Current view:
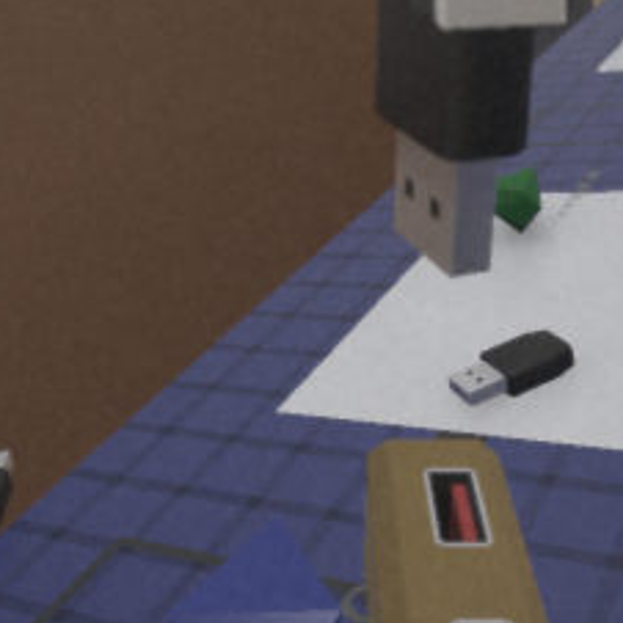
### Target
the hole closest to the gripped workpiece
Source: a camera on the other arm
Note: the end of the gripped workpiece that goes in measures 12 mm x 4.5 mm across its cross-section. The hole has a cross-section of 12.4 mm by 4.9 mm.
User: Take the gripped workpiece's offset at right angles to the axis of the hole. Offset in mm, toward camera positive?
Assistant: 3 mm
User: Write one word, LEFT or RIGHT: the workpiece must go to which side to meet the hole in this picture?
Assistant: RIGHT
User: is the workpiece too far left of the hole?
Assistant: yes
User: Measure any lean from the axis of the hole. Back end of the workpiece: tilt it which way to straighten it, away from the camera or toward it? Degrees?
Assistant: Away from the camera, 2°
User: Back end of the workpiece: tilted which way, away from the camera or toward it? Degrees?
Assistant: Toward the camera, 2°
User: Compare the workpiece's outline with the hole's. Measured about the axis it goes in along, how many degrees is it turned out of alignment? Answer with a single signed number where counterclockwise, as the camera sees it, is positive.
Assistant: +21 degrees
